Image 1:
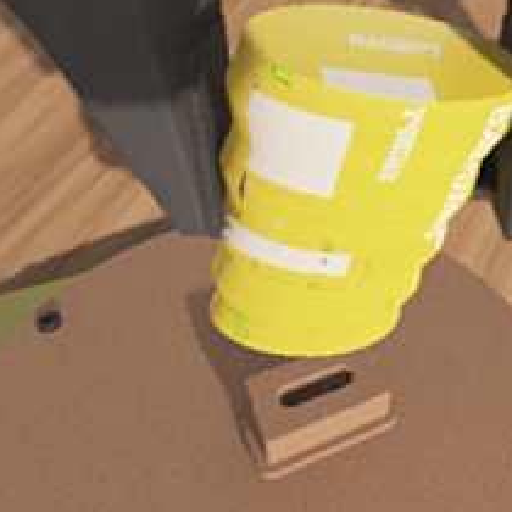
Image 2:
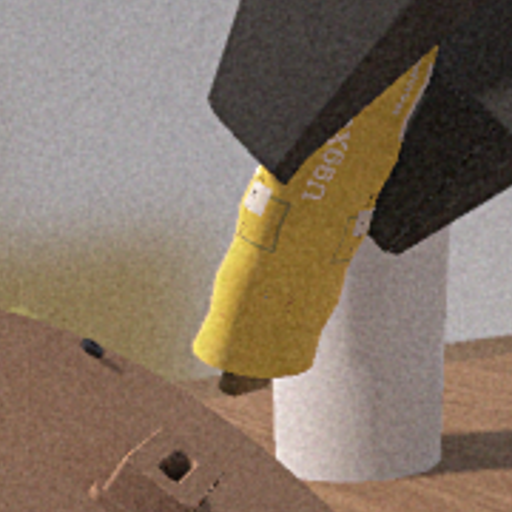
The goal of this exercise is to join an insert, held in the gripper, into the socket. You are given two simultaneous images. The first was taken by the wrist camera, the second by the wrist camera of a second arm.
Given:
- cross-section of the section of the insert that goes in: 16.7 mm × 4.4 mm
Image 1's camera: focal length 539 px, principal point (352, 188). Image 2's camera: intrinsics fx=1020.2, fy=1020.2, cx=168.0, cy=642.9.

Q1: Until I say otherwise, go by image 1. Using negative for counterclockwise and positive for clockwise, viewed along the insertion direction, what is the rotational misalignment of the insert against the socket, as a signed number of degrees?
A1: +16°

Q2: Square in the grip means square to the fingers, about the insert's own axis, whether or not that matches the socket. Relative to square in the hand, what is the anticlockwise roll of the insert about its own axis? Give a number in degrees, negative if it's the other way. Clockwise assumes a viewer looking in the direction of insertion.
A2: 9

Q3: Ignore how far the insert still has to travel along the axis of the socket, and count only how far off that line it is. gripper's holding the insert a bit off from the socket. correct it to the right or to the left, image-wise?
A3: to the right

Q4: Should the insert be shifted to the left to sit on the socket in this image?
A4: No

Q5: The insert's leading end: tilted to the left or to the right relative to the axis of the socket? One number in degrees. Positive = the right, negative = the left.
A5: -10

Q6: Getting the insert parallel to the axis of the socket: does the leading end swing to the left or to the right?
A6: Right

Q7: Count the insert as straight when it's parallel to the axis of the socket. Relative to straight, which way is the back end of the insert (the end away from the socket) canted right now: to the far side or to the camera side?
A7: Camera side

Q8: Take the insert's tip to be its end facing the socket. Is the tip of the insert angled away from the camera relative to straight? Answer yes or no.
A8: yes

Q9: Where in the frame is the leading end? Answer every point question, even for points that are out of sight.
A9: (301, 325)

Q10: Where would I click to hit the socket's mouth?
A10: (316, 385)

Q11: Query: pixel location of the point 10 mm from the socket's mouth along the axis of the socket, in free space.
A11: (316, 357)

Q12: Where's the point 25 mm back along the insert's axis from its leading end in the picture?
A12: (325, 253)

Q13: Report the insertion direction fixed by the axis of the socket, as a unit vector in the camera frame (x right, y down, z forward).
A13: [-0.04, 0.81, 0.59]

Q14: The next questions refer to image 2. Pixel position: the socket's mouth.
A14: (178, 464)

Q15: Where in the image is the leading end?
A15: (243, 387)

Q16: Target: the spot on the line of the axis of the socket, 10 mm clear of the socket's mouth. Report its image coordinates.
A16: (206, 425)

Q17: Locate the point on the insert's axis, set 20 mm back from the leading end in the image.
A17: (280, 287)

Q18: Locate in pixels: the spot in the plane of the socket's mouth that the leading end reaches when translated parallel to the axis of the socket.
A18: (186, 465)

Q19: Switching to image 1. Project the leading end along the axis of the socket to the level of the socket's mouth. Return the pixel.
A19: (303, 385)

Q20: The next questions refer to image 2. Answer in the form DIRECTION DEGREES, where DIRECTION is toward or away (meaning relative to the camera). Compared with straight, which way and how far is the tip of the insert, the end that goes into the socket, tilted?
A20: away 4
